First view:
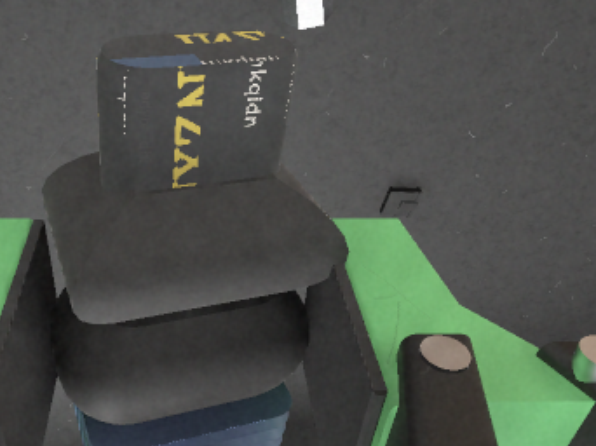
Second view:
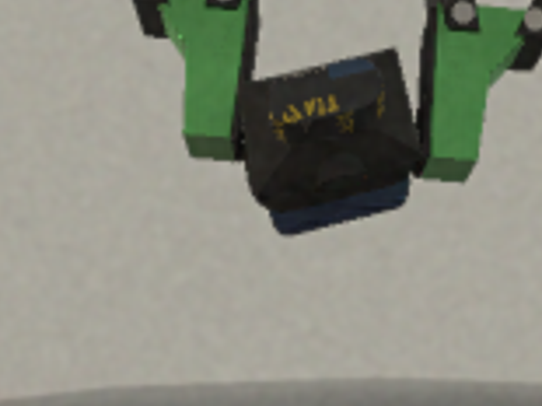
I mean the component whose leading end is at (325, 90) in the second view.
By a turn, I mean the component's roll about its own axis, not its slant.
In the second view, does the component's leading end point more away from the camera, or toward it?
Toward

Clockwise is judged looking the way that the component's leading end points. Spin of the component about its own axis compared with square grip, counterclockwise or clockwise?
Clockwise
